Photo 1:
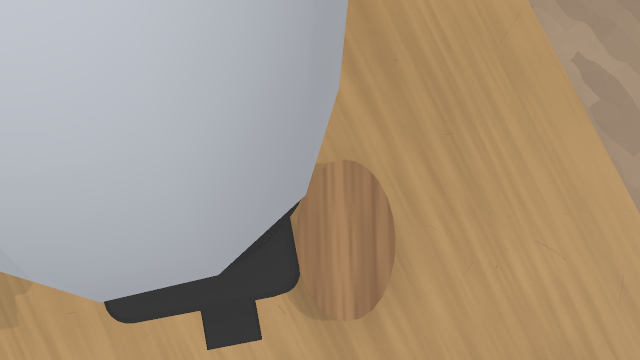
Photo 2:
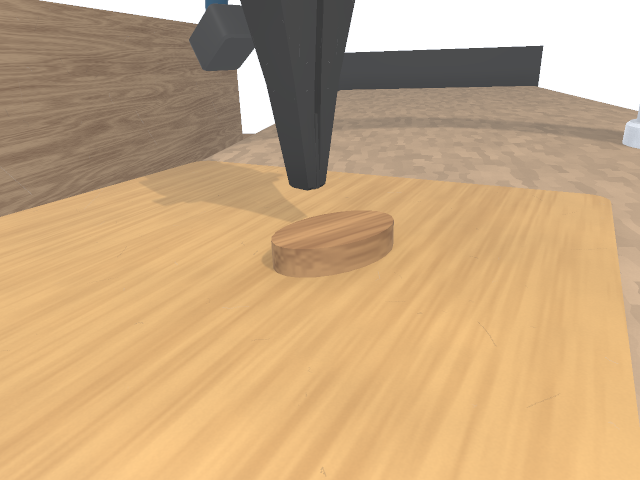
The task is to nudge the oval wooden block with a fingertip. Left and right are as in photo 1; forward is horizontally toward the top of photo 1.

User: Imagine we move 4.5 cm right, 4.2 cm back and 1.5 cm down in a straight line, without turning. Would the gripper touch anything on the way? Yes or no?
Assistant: Yes
